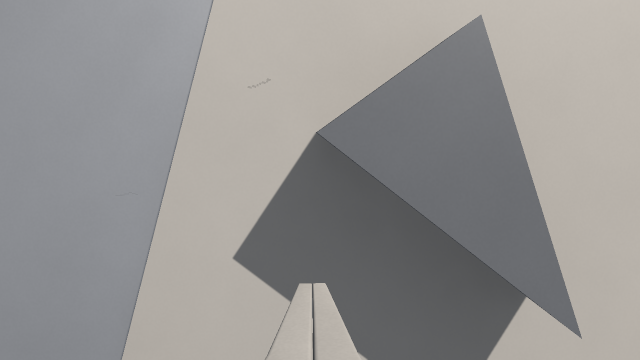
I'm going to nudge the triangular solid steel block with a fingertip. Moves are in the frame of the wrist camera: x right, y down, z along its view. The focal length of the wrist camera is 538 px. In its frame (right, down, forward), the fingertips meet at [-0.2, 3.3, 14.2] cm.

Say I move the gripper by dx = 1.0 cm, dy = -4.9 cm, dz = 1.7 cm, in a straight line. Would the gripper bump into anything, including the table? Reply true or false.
true
